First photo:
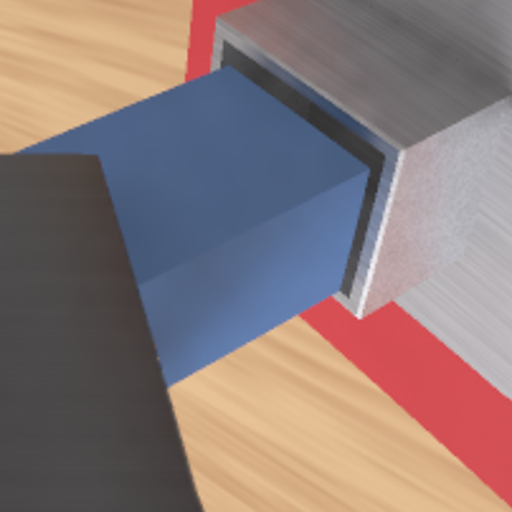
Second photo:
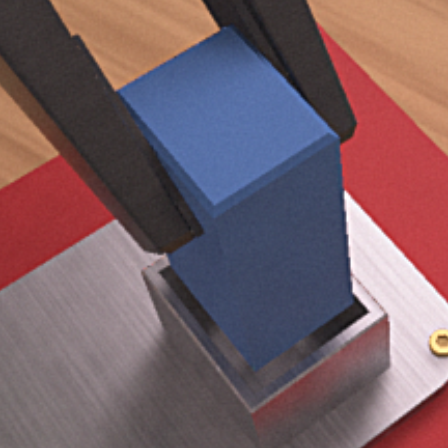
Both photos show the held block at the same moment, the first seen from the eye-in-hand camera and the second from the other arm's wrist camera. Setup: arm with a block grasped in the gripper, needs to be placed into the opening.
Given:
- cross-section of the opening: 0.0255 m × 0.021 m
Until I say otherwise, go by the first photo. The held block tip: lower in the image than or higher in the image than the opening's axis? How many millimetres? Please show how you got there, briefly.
Tip at [290, 174], opening at [287, 168]
Gap along the axis ≈ 0.2 mm
Pushed straight in, it lands at [291, 174]
Its miss has a component of 6.9 px toward the bottom of the picture
Scale that way ≈ 8.79 px/mm
Offset = 6.9 / 8.79 = 0.8 mm
Answer: lower, 0.8 mm
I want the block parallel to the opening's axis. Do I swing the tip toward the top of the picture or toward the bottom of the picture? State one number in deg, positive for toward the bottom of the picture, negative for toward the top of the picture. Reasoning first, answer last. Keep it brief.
Tip at [290, 174]
20 mm back along its center line: [155, 240]
If it were straight, that would be at [155, 241]
The difference has a component of 0.6 px toward the top of the picture
At about 9.51 px/mm, that's 0.6 / 9.51 = 0.1 mm
Its rear end leans asin(0.1 / 20) = 0° that way
Answer: 0
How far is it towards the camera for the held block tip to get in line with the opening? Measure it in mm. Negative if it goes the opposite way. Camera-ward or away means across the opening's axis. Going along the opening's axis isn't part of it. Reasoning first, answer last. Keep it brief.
The first photo: tip at [290, 174], opening at [287, 168]
The second photo: tip at [262, 286], opening at [263, 291]
Let g be the gap along the axis, d the offset away from the first photo's camera, and s the offset downward in the first photo
s ≈ 0.8 mm
In the first photo it looks 0.0 mm out along the axis: 0.79 g + 0.61 d = 0.0
In the second photo it looks 0.0 mm across the axis (right is positive): 0.97 d + 0.26 s = 0.0
Solving: g = 0.2 mm, d = -0.2 mm
Answer: -0.2
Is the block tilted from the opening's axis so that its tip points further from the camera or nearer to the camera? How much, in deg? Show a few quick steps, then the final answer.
Tip at [290, 174]
20 mm back along its center line: [155, 240]
If it were straight, that would be at [155, 241]
The difference has a component of 0.2 px nearer to the camera
At about 4.77 px/mm, that's 0.2 / 4.77 = 0.0 mm
Its rear end leans asin(0.0 / 20) = 0° that way
Answer: 0 degrees
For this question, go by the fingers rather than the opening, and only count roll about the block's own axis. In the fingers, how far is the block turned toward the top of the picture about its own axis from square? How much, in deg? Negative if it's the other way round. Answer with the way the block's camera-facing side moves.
0
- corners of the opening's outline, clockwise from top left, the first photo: [223, 39], [386, 155], [349, 299], [206, 179]
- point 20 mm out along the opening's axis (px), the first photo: [152, 234]
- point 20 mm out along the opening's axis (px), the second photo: [248, 224]
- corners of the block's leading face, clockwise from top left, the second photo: [179, 269], [266, 212], [345, 304], [257, 366]
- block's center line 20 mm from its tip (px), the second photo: [246, 219]
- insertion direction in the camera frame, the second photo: [-0.02, 0.53, 0.85]
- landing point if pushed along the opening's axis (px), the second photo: [262, 287]
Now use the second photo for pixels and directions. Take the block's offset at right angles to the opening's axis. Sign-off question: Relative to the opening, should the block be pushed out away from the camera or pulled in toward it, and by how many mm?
In toward the camera, 0.8 mm
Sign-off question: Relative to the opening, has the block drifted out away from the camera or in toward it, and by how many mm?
Out away from the camera, 0.8 mm
